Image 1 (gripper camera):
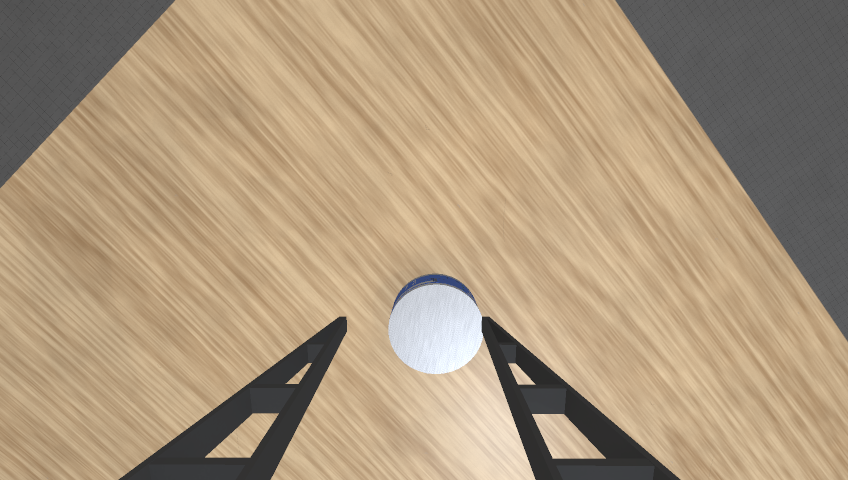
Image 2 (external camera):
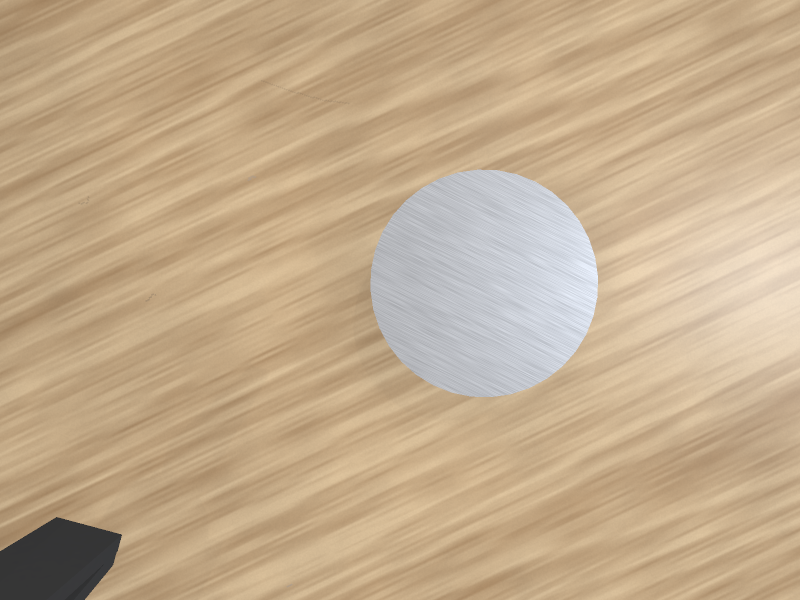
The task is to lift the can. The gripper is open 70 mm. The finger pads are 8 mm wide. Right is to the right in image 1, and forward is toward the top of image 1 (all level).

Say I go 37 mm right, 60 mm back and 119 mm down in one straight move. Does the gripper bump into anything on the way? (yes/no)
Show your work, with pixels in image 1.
Path of the gripper's tip: [414, 323] to [459, 330]
Height above the table: 148 mm to 29 mm
After 132 mm, a finger hits the can at [415, 326].
Answer: yes
